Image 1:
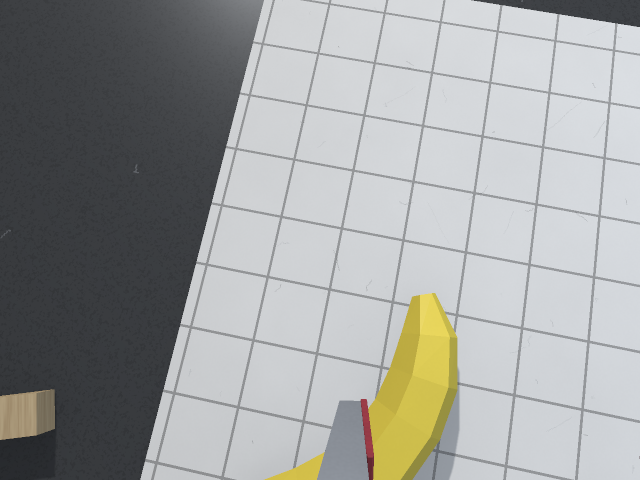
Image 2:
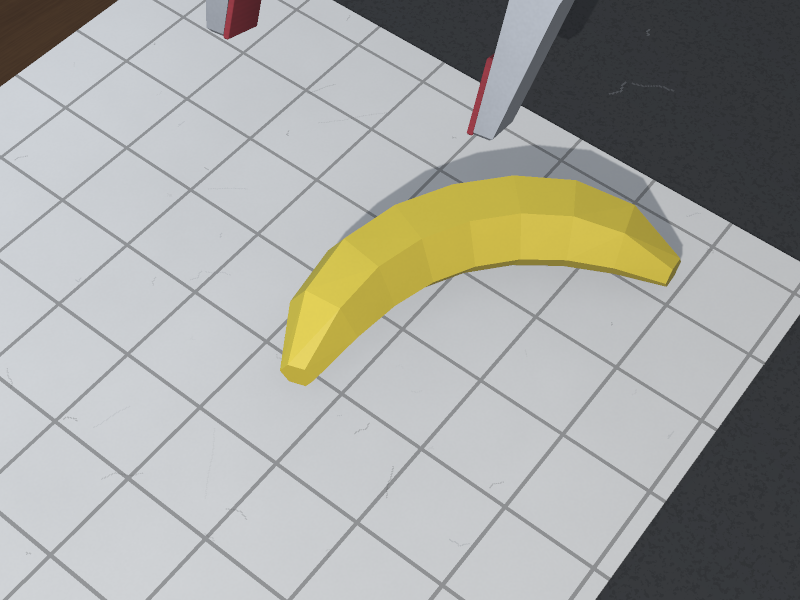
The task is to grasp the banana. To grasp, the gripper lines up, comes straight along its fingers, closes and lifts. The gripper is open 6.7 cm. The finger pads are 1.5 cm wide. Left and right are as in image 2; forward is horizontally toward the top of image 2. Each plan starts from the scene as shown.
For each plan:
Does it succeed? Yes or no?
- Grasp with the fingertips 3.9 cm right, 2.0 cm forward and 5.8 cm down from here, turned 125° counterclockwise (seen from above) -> No
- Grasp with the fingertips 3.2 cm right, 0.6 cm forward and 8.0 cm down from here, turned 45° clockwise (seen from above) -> Yes
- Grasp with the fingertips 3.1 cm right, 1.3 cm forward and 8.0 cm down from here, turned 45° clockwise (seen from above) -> Yes
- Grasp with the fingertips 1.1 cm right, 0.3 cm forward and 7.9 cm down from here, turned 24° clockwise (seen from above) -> Yes
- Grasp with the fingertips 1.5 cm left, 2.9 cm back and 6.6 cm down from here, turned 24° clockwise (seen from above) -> No
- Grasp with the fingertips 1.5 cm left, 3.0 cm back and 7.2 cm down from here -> No
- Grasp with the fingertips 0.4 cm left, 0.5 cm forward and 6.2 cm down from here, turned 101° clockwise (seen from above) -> No
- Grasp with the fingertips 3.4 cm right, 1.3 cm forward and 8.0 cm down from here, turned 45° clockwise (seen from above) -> Yes
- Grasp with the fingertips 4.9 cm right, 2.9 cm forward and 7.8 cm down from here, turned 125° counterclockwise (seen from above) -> Yes
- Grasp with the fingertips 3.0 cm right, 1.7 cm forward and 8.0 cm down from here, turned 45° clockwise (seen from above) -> Yes
